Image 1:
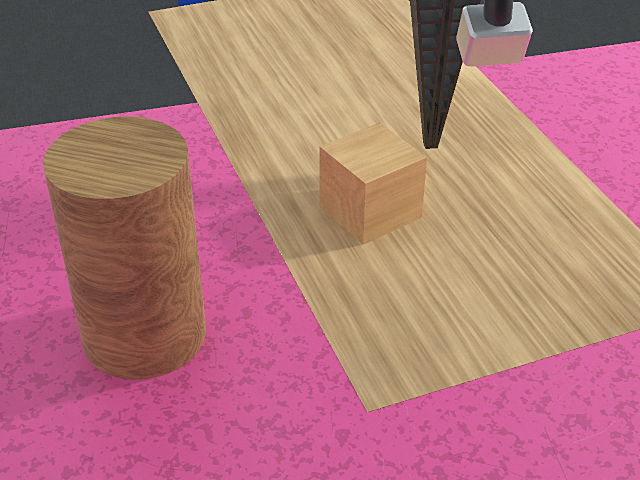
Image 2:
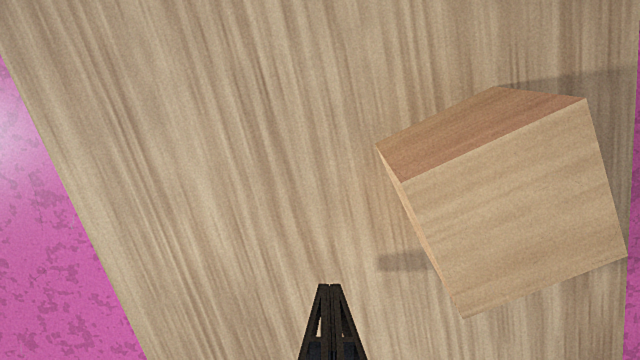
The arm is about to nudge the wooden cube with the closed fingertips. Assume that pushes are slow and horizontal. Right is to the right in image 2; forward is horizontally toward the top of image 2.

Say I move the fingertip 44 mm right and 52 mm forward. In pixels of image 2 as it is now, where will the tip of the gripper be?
(469, 153)

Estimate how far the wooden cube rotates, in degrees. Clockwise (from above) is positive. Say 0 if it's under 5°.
28
